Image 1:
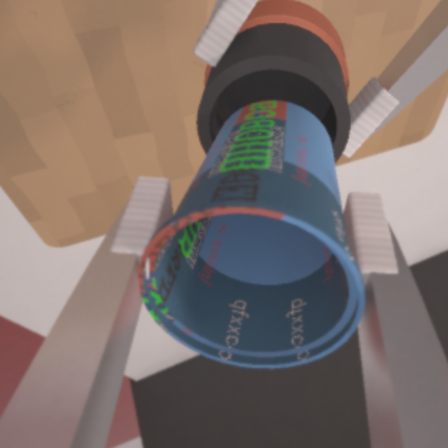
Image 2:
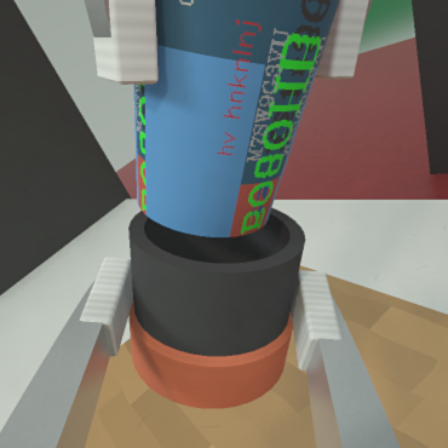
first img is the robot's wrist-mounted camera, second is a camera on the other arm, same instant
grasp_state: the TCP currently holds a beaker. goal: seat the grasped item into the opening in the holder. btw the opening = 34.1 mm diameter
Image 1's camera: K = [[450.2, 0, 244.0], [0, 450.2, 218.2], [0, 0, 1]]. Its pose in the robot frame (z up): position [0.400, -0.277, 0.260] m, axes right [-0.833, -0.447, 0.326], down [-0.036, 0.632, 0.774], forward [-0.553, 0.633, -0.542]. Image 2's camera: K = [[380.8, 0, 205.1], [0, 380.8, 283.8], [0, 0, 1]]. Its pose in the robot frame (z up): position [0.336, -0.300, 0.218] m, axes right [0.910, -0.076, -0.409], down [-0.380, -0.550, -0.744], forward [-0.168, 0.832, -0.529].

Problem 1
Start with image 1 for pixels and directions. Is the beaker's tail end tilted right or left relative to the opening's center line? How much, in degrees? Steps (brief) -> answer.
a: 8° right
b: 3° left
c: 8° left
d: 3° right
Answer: Tip at (273, 155)
50 mm back along its center line: (249, 290)
If it were straight, that would be at (262, 308)
The difference has a component of 14.4 px left
At about 5.41 px/mm, that's 14.4 / 5.41 = 2.7 mm
Its tail end leans asin(2.7 / 50) = 3° that way, so its tip points right
Answer: b

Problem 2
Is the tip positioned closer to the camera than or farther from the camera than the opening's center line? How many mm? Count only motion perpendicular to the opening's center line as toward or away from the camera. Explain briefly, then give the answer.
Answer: Image 1: tip at (273, 155), opening at (272, 130)
Image 2: tip at (203, 204), opening at (217, 227)
Let g be the gap along the axis, d the offset away from image 1's camera, and s the offset to the right in image 1
s ≈ 0.7 mm
In image 1 it looks 6.7 mm out along the axis: 0.52 g + 0.85 d = 6.7
In image 2 it looks 5.2 mm out along the axis: 0.91 g + 0.35 d - 0.23 s = 5.2
Solving: g = 3.7 mm, d = 5.6 mm
Answer: 5.6 mm farther

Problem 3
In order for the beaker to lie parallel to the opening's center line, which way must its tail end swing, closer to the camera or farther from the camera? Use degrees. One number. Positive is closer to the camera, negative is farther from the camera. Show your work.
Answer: Tip at (273, 155)
50 mm back along its center line: (249, 290)
If it were straight, that would be at (262, 308)
The difference has a component of 15.0 px closer to the camera
At about 3.32 px/mm, that's 15.0 / 3.32 = 4.5 mm
Its tail end leans asin(4.5 / 50) = 5° that way, so its tip points farther from the camera
Answer: -5
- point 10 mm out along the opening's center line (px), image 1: (270, 151)
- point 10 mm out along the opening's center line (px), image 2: (219, 185)
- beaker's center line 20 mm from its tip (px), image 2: (216, 115)
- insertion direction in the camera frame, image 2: [-0.05, 0.84, 0.55]
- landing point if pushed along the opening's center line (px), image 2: (202, 218)
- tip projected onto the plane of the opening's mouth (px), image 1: (273, 148)

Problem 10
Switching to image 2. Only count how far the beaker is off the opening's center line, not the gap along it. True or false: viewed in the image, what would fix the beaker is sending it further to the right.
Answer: True

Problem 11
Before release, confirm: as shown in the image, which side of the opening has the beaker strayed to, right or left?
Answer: Left
